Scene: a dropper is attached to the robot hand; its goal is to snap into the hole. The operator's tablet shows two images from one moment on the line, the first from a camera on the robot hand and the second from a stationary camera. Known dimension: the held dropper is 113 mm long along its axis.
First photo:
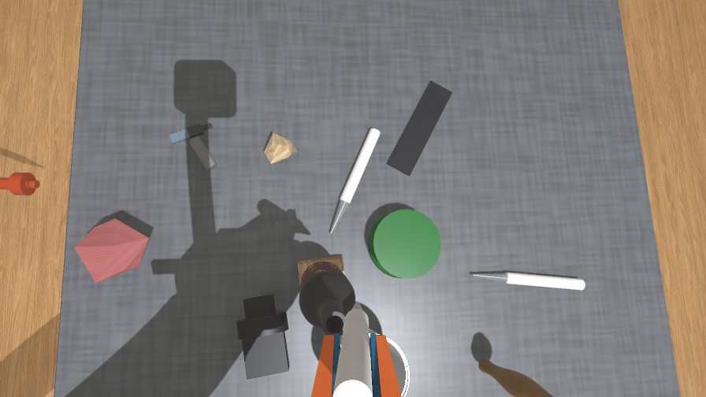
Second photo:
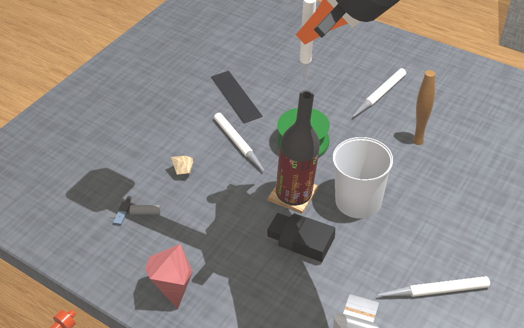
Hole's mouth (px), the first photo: [334, 324]
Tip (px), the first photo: [357, 303]
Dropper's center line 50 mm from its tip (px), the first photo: [356, 330]
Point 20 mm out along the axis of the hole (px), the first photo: [337, 334]
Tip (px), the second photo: [304, 82]
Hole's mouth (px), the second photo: [306, 95]
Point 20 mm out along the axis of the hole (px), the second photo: [308, 79]
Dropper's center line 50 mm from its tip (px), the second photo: [306, 48]
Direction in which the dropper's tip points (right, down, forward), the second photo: [0.00, 0.55, 0.84]
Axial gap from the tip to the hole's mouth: 0 mm
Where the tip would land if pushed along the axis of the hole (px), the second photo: [303, 83]
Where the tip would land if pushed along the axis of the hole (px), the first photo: [357, 303]

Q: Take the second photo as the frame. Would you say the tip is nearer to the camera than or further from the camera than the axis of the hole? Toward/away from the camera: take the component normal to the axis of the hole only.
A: Further

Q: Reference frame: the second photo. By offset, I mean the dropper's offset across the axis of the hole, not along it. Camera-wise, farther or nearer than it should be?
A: Farther

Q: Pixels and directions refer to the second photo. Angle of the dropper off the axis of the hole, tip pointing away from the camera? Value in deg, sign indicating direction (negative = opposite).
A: +8

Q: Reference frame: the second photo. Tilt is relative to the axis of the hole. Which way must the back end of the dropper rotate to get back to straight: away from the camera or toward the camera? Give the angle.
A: Away from the camera, 8°

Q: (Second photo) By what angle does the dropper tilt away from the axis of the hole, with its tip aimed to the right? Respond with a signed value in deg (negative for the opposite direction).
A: +2

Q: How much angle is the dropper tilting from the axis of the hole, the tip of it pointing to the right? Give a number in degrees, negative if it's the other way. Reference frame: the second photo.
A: +2
